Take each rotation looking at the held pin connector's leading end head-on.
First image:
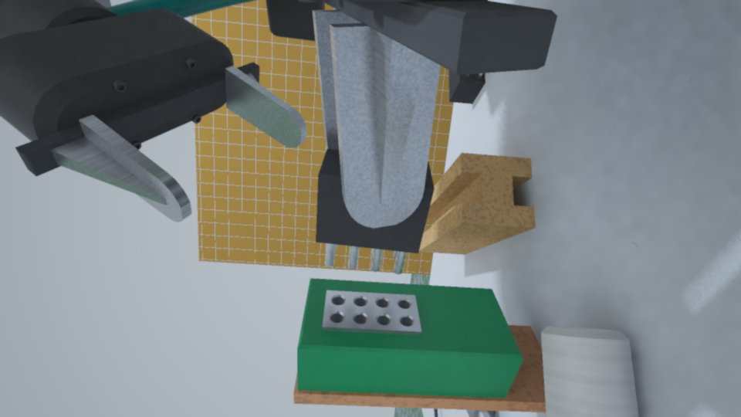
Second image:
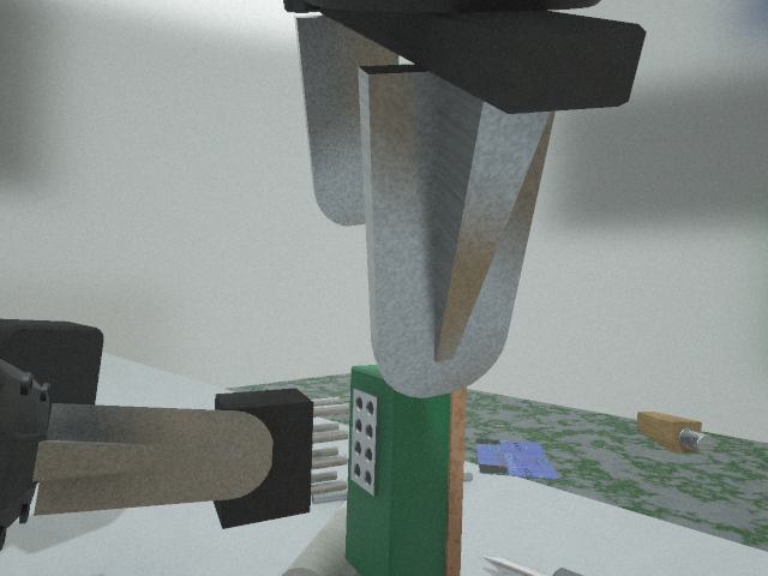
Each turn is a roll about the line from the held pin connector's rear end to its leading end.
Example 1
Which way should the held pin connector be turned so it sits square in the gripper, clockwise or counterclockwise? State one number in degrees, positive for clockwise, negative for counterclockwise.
17
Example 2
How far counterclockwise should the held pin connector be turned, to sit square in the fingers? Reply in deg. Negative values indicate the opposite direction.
-17
